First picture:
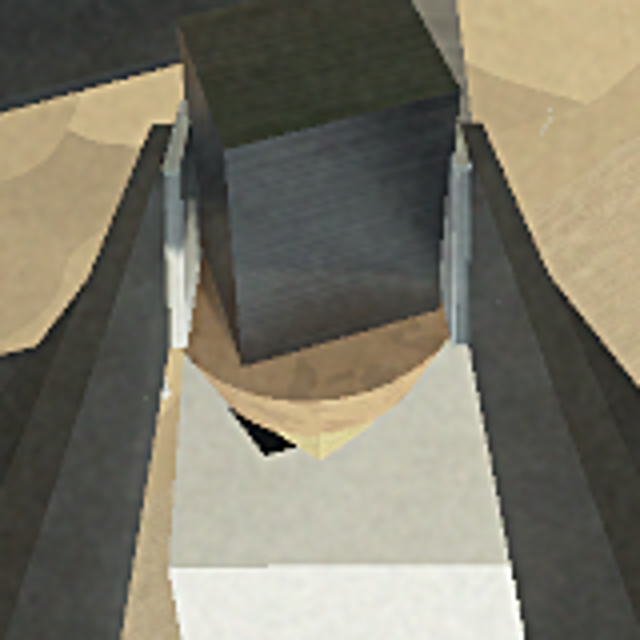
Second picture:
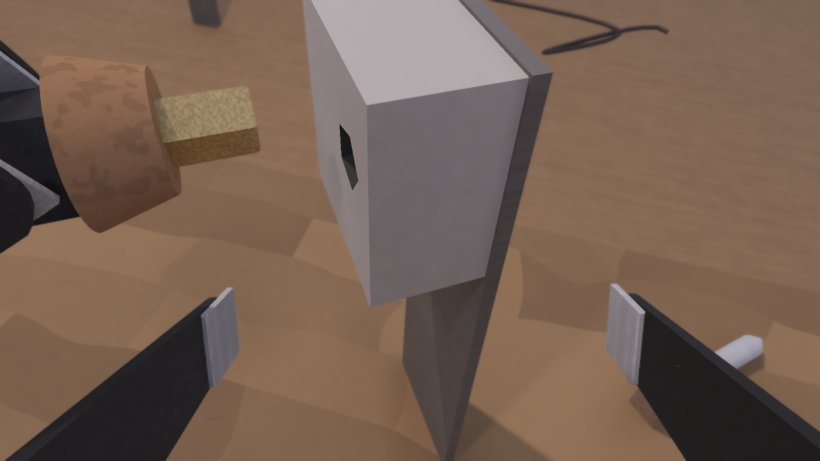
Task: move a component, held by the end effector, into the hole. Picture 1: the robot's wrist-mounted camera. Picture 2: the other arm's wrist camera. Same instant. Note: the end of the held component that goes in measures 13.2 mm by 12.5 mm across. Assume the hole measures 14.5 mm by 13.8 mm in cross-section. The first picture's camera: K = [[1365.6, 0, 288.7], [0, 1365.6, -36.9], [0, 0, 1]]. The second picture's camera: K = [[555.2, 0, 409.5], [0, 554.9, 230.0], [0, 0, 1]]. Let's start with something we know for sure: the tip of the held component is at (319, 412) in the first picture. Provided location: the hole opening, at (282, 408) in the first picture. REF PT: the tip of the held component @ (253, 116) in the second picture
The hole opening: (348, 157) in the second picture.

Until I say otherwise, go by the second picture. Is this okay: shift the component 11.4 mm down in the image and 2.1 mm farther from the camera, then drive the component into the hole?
No. Roll the component 18.0 degrees clockwise, as seen from its back end. Then make that move, and guide it straight in.
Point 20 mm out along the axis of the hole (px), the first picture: (278, 330)
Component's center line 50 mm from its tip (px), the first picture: (315, 164)
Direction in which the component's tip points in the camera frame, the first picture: [0.02, 0.74, 0.68]
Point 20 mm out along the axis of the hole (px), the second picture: (251, 176)
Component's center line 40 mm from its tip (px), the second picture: (22, 154)
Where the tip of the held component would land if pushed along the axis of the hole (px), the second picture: (339, 102)
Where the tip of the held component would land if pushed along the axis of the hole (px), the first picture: (319, 477)
